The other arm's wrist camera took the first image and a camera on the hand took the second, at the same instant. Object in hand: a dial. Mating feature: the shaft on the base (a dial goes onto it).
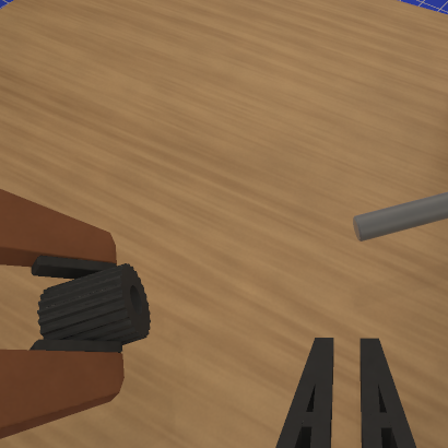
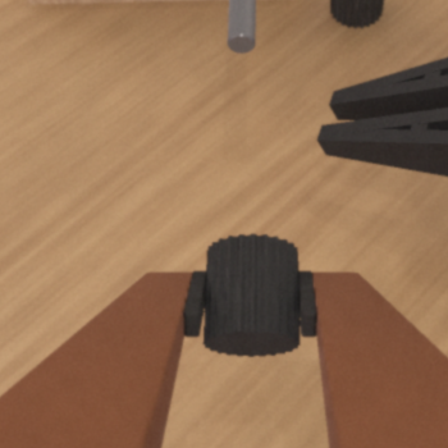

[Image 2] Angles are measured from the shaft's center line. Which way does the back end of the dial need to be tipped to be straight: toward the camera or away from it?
The back end needs to be tipped toward the camera.
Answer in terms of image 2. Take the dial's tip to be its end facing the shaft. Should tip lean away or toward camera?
away
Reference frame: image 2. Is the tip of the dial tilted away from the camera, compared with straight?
No
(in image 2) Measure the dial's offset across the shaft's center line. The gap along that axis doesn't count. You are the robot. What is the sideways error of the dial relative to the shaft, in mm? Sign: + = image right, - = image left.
+3 mm
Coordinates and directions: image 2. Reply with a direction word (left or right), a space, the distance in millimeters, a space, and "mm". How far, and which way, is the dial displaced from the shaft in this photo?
right 3 mm
